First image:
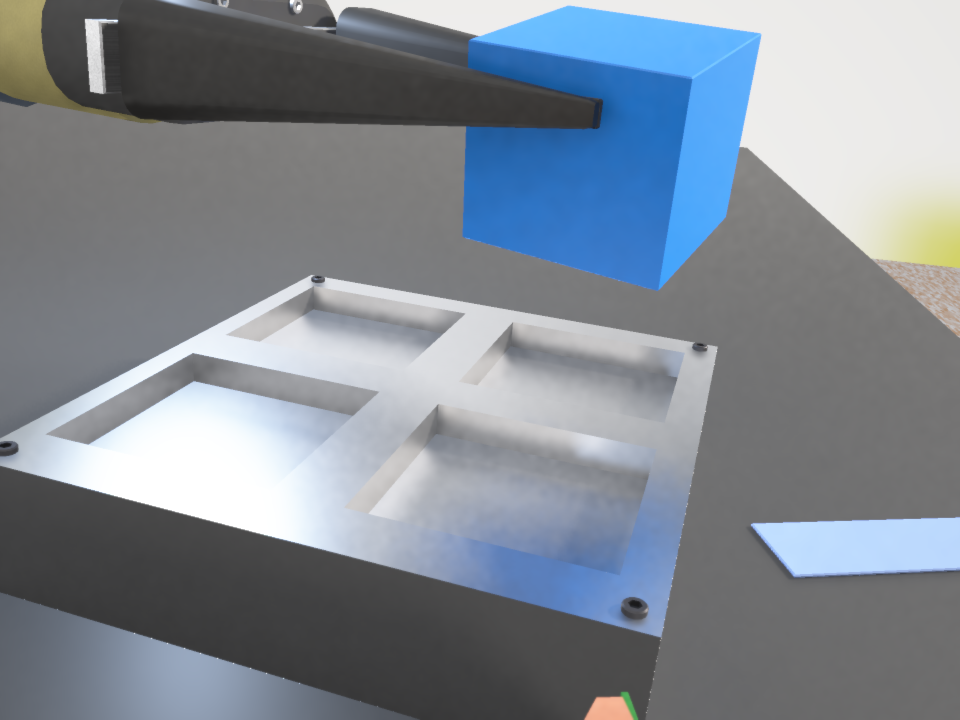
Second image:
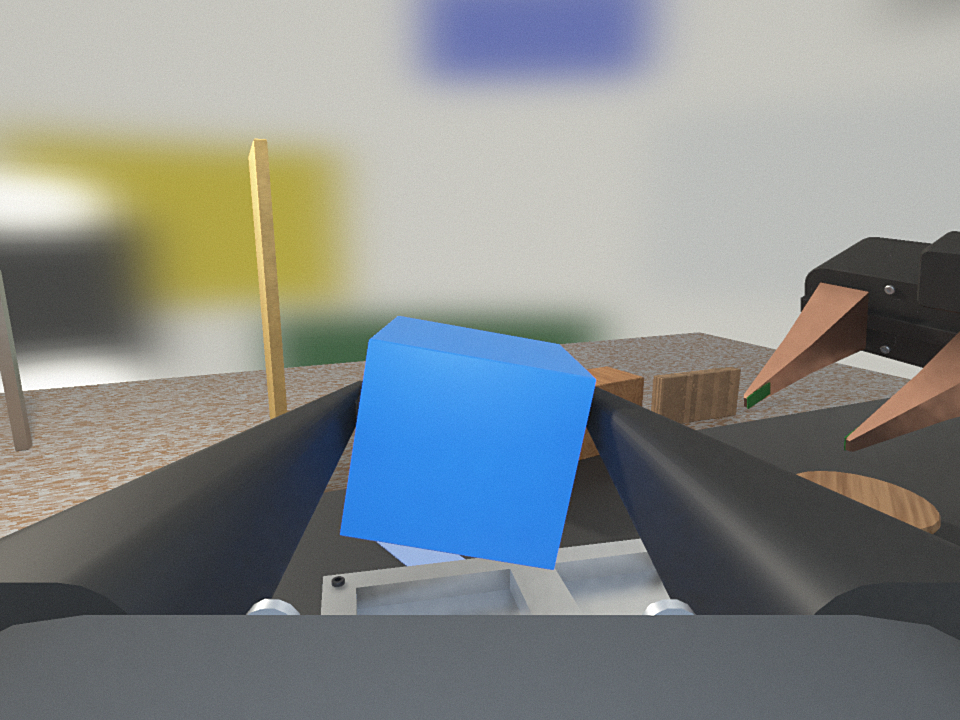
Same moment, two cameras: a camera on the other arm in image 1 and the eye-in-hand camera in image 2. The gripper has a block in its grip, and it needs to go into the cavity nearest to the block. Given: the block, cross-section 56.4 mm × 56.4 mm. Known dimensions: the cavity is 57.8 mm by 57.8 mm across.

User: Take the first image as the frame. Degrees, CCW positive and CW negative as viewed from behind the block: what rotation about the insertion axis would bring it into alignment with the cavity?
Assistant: 12°
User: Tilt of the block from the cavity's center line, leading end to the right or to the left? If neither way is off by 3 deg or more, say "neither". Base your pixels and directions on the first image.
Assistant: neither
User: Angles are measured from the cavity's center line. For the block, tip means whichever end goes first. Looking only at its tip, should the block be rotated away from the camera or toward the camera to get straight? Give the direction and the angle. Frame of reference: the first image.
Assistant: Toward the camera, 11°
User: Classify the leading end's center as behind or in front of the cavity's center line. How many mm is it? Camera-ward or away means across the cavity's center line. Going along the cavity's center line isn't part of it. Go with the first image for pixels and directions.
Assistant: In front, 1 mm
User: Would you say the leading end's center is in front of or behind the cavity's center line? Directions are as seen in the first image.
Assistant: In front
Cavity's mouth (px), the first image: [579, 366]
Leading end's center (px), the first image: [598, 227]
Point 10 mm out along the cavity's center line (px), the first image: [583, 335]
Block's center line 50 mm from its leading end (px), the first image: [620, 45]
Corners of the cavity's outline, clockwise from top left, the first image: [513, 321], [684, 352], [664, 422], [458, 381]
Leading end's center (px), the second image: [450, 507]
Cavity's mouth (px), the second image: [448, 630]
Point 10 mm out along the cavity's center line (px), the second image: [448, 602]
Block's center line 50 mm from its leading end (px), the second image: [479, 349]
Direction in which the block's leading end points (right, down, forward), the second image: [-0.18, 0.97, 0.17]
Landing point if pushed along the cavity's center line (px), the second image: [451, 628]
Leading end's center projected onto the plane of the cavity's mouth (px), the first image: [580, 367]
